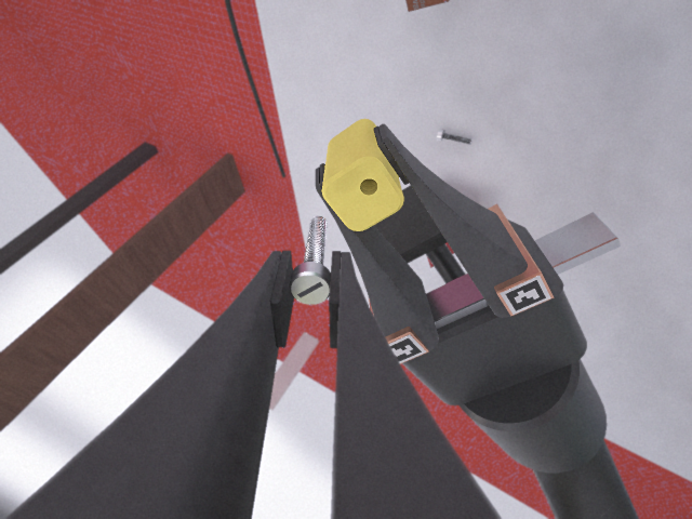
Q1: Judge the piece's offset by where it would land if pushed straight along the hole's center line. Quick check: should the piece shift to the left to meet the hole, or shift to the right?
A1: It should shift to the right.
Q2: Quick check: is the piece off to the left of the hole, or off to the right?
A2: It's off to the left.
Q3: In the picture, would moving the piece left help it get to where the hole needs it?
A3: No
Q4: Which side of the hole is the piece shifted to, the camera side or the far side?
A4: The far side, 6 mm.
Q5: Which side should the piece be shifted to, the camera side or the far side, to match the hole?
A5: The camera side, 6 mm.
